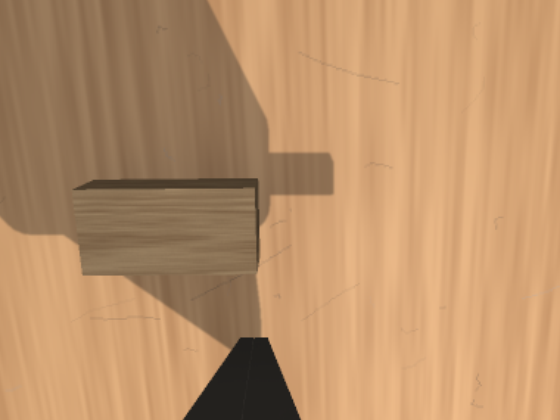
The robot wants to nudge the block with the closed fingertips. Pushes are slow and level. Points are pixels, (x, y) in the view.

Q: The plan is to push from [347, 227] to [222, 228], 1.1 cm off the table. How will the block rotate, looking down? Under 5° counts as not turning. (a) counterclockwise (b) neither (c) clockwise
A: b
